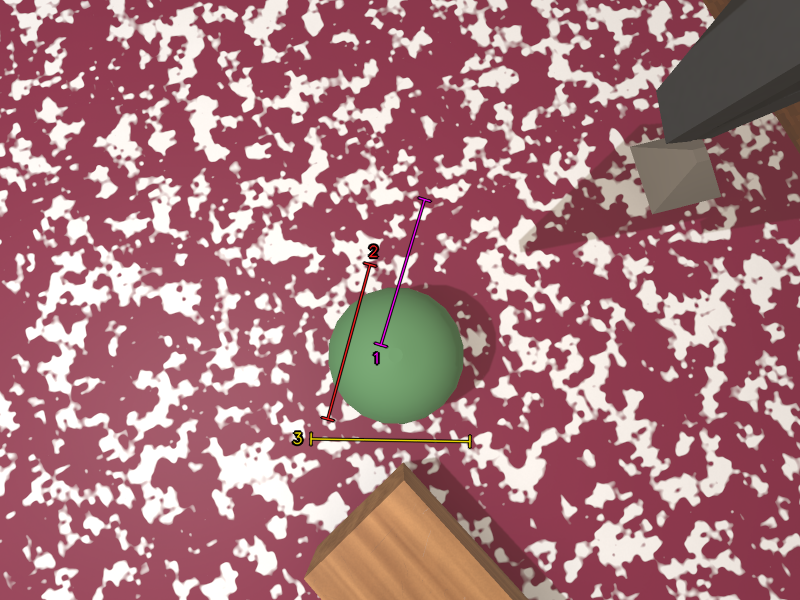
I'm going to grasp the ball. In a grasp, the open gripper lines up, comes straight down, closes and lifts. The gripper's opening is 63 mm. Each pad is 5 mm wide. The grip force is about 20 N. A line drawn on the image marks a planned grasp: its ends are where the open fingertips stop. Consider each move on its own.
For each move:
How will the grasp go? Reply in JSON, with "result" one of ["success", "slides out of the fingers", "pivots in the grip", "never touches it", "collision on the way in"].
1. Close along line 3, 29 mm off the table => {"result": "never touches it"}
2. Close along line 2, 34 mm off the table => {"result": "slides out of the fingers"}
